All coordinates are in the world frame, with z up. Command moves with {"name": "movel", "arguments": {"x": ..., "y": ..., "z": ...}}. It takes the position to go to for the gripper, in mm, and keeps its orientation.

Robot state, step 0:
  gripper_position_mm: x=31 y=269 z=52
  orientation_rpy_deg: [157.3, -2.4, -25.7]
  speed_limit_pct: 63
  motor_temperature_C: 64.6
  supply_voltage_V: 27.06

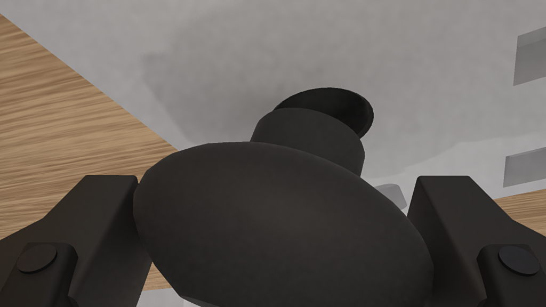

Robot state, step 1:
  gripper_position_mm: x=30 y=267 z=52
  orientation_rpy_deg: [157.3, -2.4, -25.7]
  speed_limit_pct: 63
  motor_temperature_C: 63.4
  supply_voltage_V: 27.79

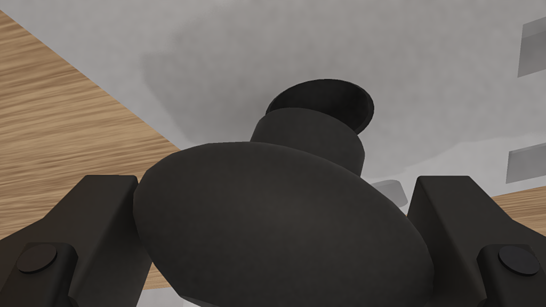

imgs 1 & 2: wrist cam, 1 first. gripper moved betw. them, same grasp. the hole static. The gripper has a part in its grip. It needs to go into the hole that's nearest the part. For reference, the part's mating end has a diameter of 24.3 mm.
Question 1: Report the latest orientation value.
[157.3, -2.4, -25.7]
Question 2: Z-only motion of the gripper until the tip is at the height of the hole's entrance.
{"name": "movel", "arguments": {"x": 30, "y": 267, "z": 42}}
